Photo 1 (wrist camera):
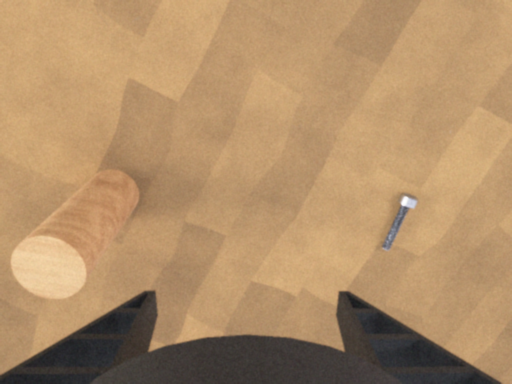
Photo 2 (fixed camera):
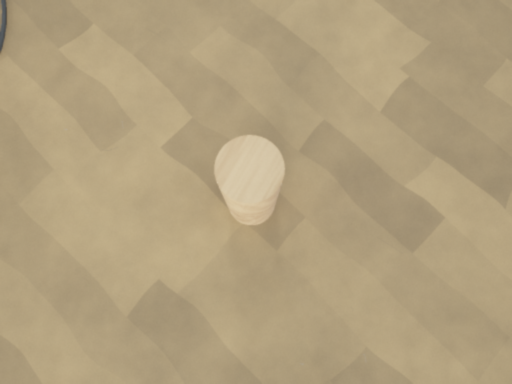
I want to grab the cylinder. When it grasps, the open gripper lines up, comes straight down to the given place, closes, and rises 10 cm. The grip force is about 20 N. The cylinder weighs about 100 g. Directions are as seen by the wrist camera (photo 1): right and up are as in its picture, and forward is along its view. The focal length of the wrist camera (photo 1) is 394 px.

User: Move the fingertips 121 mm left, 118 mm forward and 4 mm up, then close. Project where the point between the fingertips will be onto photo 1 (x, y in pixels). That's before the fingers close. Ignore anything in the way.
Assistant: [62, 245]

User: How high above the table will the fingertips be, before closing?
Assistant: 95 mm

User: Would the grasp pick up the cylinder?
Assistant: Yes.

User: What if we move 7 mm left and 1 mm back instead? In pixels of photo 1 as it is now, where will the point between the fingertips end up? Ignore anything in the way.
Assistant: [225, 303]

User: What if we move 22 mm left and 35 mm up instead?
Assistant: [182, 202]

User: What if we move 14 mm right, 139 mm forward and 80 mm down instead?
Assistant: [271, 361]

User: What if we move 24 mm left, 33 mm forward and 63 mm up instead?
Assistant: [192, 134]
